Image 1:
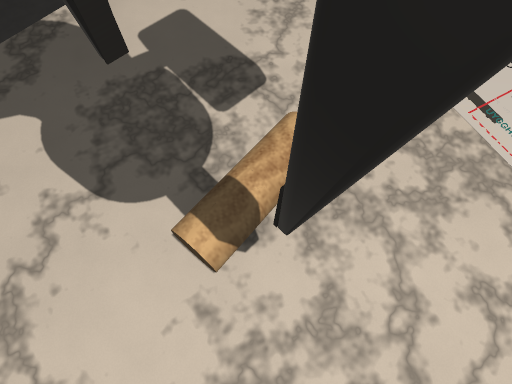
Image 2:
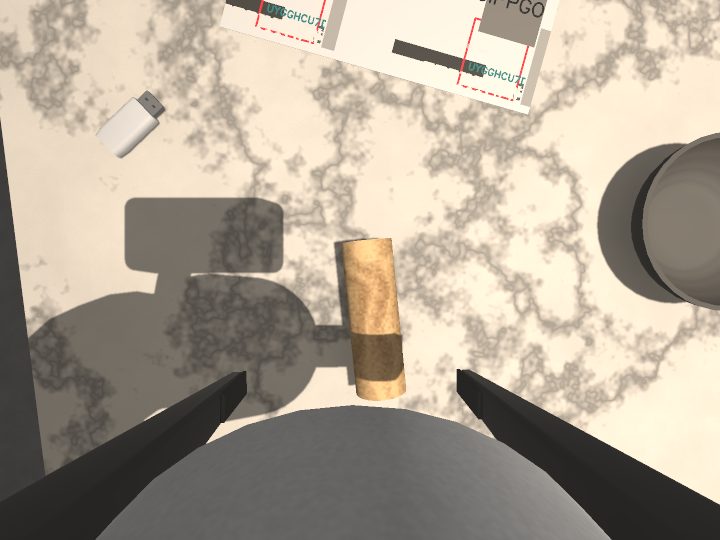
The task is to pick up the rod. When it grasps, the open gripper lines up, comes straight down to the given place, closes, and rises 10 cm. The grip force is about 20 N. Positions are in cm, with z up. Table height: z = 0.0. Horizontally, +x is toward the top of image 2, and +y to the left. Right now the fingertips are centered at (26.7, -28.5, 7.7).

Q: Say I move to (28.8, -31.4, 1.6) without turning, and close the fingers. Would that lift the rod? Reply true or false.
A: true

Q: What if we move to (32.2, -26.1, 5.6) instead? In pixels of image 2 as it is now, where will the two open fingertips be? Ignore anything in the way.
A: (209, 261) and (398, 260)

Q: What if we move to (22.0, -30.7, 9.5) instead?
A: (289, 513) and (522, 508)

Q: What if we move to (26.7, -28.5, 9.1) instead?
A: (236, 394) and (466, 391)

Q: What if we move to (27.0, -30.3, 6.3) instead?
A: (292, 366) and (483, 364)

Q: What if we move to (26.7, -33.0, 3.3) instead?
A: (347, 355) and (510, 354)

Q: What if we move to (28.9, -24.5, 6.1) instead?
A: (172, 328) and (366, 326)

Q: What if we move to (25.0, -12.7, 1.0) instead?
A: (26, 374) and (179, 373)
